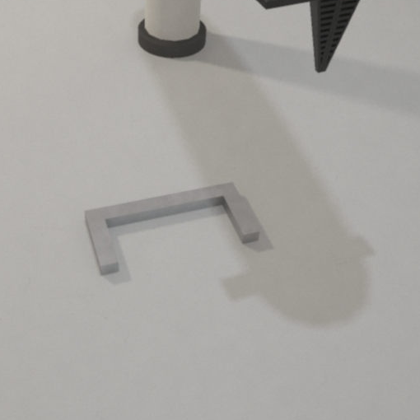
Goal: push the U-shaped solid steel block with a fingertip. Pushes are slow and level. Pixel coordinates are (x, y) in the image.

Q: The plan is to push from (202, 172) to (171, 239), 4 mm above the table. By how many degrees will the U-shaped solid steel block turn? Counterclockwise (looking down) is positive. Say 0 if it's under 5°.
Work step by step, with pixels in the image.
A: In the image, it goes mostly down.
The center of mass is at (167, 216).
The push's line passes right of the center of mass.
Pushing down, right of the center of mass, turns it clockwise.
Answer: -21
